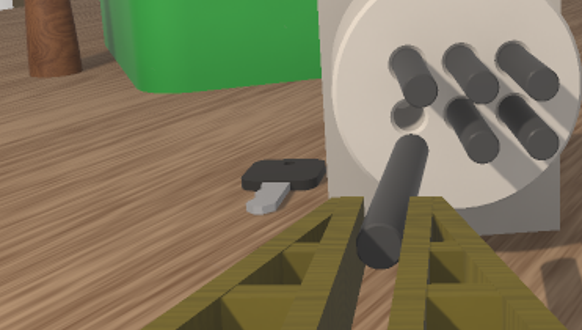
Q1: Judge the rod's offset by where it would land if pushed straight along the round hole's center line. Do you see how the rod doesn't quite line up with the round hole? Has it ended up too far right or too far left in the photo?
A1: It's ended up too far left.
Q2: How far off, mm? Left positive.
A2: 2.2 mm
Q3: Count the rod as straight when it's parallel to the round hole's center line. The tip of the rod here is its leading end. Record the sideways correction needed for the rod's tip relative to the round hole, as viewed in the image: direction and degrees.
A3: Left, 9.8°
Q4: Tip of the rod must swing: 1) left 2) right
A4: 1
